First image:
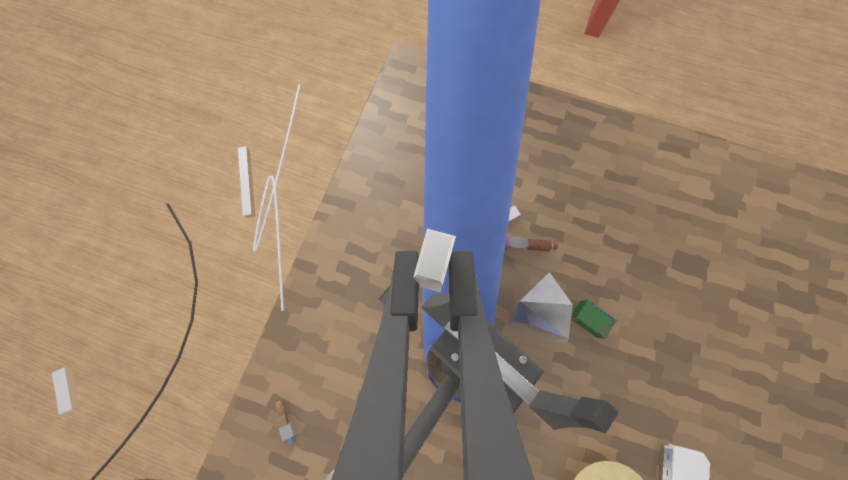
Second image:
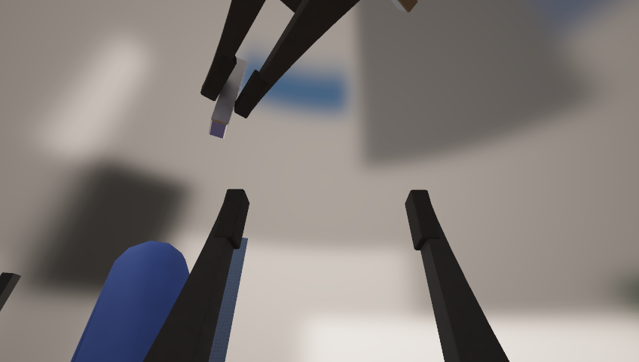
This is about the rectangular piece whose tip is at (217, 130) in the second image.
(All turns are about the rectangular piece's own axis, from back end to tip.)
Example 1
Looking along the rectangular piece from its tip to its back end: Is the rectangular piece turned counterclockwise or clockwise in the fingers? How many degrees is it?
counterclockwise, 15°

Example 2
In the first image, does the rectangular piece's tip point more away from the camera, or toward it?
away

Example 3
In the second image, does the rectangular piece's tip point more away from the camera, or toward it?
toward
